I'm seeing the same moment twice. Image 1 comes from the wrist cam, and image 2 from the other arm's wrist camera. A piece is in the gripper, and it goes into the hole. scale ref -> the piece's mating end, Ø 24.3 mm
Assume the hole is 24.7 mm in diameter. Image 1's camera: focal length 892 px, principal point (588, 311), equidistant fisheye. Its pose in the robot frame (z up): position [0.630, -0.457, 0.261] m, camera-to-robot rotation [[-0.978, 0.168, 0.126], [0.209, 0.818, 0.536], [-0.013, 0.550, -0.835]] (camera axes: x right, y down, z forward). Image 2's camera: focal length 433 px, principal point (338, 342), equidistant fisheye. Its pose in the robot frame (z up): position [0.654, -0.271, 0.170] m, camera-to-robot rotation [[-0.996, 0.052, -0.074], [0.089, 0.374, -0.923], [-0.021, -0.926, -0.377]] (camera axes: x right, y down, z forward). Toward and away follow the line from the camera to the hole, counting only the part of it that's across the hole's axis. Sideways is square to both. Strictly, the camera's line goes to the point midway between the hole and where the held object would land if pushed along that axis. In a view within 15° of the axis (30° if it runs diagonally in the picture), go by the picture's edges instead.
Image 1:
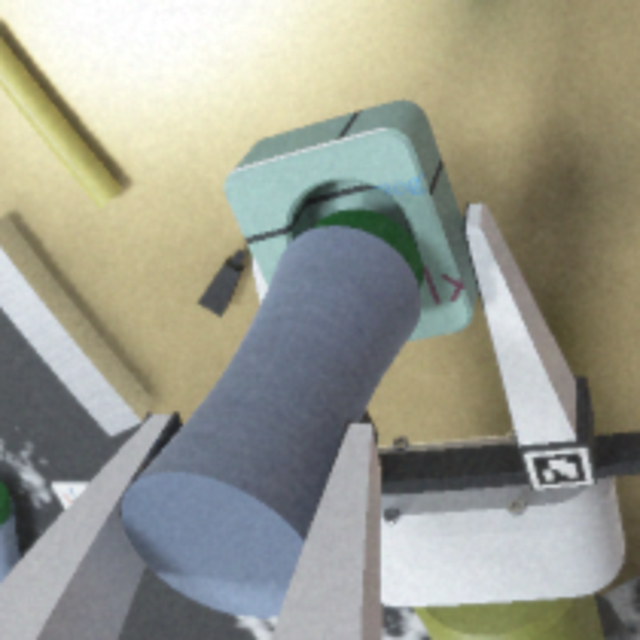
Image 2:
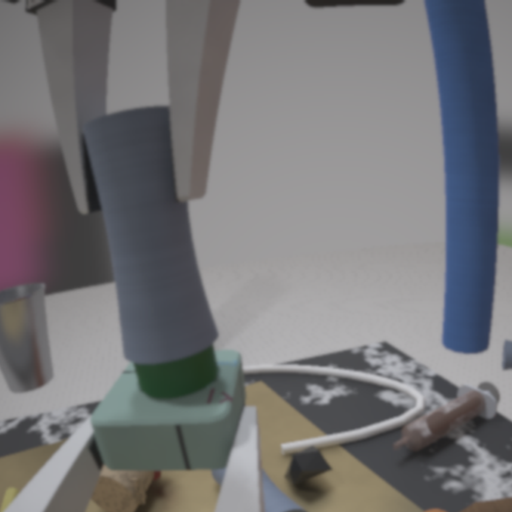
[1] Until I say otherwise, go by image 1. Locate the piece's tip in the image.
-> (364, 261)

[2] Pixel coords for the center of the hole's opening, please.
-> (349, 240)

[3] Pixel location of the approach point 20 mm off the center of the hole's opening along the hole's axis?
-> (323, 295)

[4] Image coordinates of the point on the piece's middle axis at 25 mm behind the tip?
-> (324, 335)

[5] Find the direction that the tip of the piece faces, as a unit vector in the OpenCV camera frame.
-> [0.07, -0.55, 0.83]

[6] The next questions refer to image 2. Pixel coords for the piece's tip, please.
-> (179, 380)

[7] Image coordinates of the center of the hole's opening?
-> (178, 376)

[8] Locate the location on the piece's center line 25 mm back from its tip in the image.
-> (161, 298)

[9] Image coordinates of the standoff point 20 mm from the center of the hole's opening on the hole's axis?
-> (168, 314)

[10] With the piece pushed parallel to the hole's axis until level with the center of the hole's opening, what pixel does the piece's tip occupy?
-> (180, 383)

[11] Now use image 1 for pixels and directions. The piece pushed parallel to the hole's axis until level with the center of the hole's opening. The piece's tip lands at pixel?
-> (365, 259)

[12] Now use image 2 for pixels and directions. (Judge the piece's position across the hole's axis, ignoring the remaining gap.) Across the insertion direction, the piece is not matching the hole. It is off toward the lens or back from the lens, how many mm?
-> Toward the lens, 5 mm.

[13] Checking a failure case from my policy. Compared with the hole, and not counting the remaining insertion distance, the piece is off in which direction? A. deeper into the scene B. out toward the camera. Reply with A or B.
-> B

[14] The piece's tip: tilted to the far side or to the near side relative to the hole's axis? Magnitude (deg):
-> 2 degrees to the near side

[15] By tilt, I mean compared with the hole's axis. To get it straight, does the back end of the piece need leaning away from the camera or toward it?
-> Toward the camera

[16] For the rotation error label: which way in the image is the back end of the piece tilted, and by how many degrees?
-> Left, 3°
